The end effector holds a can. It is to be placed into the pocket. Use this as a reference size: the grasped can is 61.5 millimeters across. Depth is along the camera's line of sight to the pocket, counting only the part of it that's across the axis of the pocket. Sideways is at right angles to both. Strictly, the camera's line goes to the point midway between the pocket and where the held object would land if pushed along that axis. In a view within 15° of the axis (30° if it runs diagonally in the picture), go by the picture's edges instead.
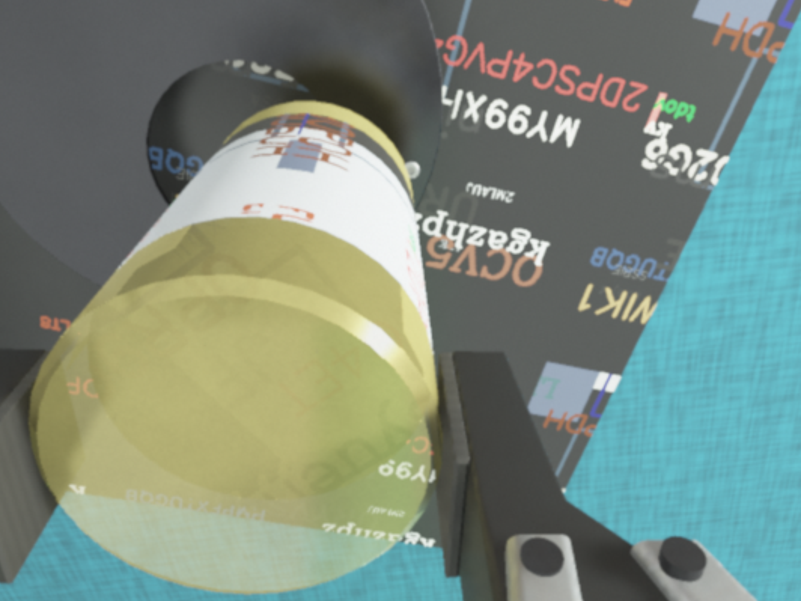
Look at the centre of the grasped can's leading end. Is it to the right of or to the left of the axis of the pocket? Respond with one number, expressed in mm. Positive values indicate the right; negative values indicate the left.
25
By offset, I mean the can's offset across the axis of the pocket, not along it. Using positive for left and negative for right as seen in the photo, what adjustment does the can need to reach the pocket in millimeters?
+25 mm
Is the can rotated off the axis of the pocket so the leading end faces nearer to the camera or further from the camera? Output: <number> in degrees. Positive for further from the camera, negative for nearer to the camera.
1
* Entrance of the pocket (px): [245, 160]
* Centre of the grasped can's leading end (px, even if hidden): [312, 200]
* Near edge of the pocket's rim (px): [284, 73]
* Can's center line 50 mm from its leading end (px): [292, 273]
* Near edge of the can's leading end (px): [354, 118]
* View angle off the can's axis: 21°
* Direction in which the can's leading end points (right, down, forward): [-0.04, -0.44, 0.90]
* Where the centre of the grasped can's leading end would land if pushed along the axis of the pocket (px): [321, 170]
